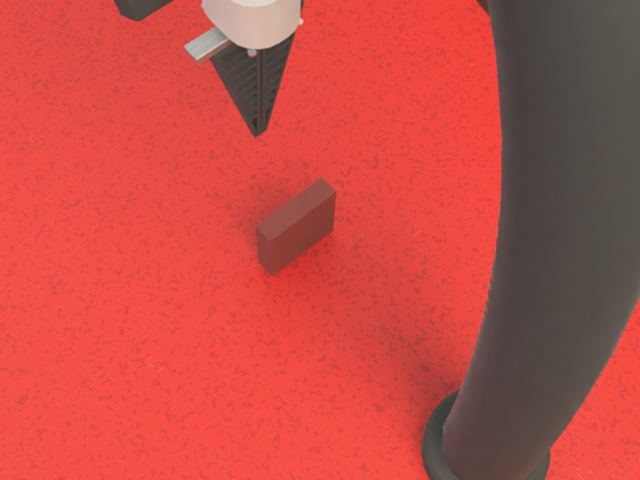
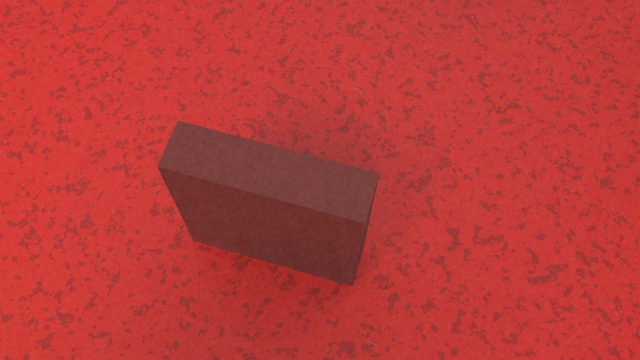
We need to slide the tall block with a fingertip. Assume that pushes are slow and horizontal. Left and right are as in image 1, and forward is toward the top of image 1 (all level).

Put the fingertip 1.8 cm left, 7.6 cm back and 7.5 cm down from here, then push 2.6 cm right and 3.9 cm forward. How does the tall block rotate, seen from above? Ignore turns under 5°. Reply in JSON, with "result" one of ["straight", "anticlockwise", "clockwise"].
{"result": "clockwise"}
